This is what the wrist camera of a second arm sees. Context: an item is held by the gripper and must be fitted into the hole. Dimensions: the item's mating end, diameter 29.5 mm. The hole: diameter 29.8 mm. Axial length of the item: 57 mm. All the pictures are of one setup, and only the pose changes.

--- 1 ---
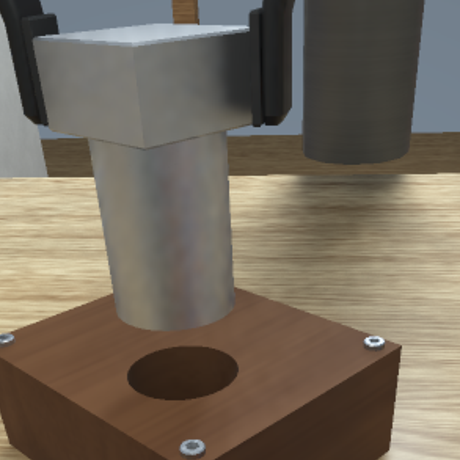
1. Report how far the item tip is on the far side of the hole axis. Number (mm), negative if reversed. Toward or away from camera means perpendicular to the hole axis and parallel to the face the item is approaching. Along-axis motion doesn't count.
0.0

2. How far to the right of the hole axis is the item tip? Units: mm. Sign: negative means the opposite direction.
0.0

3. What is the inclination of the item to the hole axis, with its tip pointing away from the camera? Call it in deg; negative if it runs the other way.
0
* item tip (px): (175, 304)
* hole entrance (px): (182, 371)
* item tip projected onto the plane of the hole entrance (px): (182, 371)

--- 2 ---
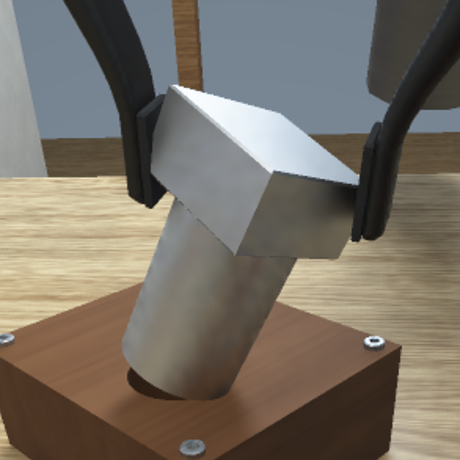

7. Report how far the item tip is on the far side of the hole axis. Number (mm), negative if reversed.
-7.2

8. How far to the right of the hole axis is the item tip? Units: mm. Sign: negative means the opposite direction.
-0.8

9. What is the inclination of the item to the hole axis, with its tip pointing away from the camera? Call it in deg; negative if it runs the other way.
7
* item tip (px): (178, 361)
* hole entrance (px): (182, 371)
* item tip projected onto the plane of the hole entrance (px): (181, 385)

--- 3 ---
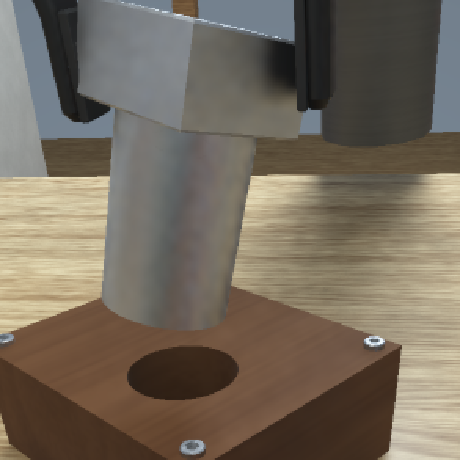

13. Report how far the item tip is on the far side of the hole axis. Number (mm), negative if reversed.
-7.0

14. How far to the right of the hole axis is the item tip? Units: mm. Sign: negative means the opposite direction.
-2.7

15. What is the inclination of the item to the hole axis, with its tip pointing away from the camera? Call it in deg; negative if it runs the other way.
-2
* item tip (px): (164, 304)
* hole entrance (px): (182, 371)
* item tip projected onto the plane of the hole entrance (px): (174, 385)

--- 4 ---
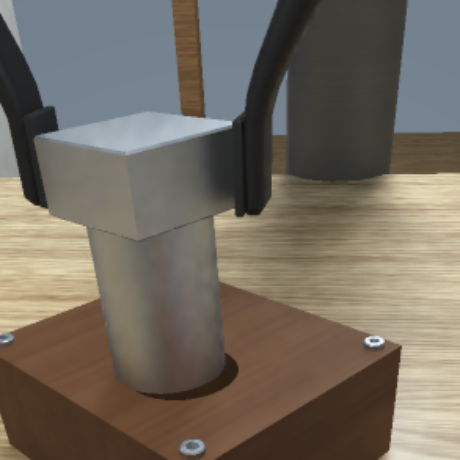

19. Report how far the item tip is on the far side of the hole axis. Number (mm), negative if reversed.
1.4

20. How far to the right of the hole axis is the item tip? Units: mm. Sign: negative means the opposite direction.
-3.2

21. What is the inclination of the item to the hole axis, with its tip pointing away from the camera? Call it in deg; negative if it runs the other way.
0
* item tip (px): (170, 365)
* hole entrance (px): (182, 371)
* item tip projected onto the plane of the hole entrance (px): (170, 369)

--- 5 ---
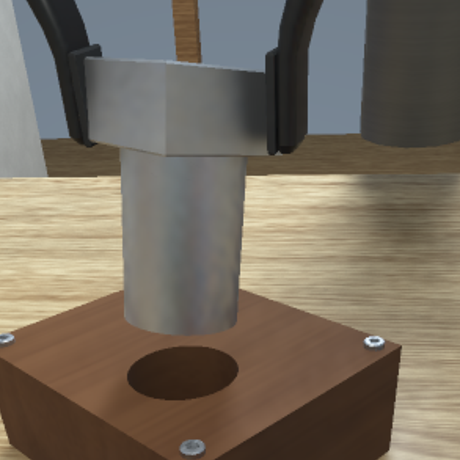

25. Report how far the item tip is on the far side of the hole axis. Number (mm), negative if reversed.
6.9

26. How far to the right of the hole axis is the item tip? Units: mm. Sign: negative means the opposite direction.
1.0

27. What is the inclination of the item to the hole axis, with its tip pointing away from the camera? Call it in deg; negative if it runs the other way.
-7
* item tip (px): (181, 317)
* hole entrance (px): (182, 371)
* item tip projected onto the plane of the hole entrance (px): (185, 358)

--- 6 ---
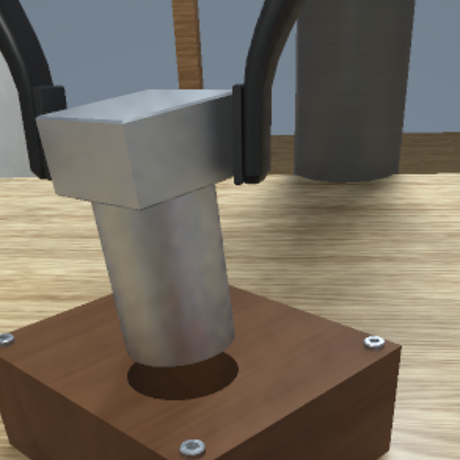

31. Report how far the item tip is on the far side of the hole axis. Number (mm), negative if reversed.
7.0

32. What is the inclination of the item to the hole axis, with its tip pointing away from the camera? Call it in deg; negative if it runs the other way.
-2
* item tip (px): (180, 340)
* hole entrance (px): (182, 371)
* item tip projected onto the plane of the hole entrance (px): (182, 358)
